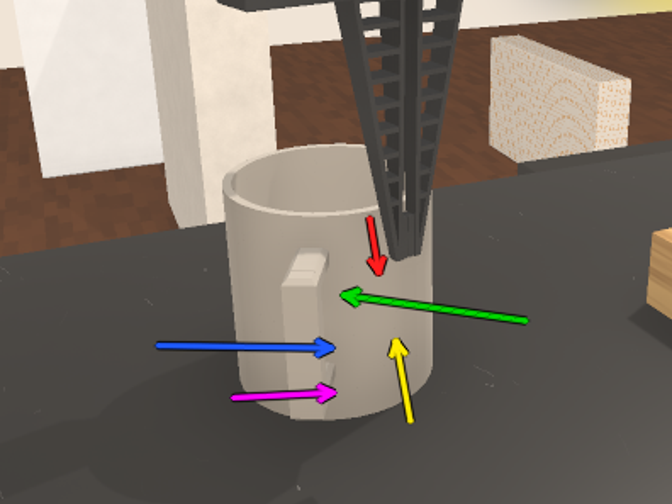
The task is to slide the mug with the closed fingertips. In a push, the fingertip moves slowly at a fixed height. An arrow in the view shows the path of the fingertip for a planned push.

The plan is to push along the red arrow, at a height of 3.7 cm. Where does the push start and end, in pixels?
From [369, 218] to [378, 272]

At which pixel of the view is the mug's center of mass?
[331, 294]

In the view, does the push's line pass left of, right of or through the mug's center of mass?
Right of it

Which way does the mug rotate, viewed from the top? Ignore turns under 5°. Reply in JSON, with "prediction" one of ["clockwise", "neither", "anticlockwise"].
{"prediction": "clockwise"}
